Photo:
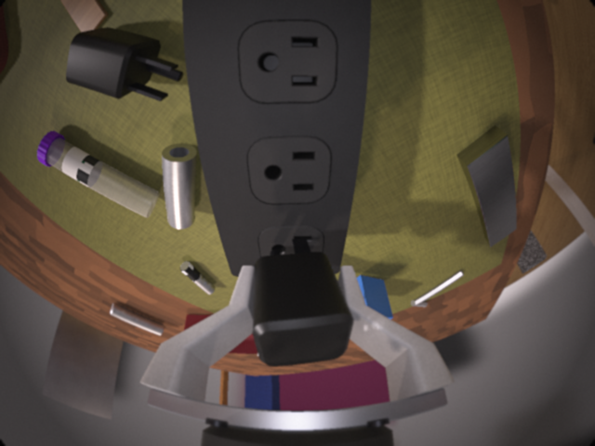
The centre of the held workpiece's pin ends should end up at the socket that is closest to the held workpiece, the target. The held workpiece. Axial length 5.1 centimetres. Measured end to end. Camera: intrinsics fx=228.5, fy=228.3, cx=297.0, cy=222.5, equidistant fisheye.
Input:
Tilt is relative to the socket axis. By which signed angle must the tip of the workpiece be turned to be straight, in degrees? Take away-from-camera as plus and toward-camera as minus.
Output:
-13°

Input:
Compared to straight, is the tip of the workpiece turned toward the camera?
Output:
No

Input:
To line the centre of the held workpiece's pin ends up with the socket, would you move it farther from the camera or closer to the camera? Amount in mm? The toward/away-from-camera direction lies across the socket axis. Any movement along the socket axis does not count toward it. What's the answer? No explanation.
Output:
farther, 0.5 mm

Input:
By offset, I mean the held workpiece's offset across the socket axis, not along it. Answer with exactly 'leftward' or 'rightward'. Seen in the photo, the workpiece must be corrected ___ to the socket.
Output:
rightward

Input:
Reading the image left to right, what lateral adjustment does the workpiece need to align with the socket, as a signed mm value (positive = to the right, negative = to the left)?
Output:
+1.6 mm

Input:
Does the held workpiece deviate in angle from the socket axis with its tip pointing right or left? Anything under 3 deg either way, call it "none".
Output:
left

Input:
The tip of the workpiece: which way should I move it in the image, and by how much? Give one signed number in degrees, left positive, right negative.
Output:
-5°
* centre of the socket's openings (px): (291,249)
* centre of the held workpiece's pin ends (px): (288,252)
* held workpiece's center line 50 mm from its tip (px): (304,346)
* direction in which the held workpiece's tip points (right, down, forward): [-0.13, -0.43, 0.89]
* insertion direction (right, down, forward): [-0.04, -0.63, 0.78]
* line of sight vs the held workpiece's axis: 33 deg
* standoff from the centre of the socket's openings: 2.4 mm
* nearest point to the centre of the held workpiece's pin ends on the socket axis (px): (291,253)
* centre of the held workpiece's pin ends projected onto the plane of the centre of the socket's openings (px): (288,248)
